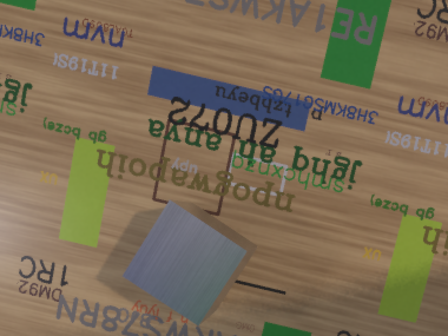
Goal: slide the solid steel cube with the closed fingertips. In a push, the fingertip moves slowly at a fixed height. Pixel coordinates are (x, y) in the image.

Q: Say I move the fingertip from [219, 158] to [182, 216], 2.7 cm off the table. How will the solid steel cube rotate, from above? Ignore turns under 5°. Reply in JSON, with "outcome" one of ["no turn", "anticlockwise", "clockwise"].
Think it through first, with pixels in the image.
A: In the image, it goes mostly down.
The center of mass is at [195, 260].
The push's line passes left of the center of mass.
Pushing down, left of the center of mass, turns it counterclockwise.
Answer: {"outcome": "anticlockwise"}
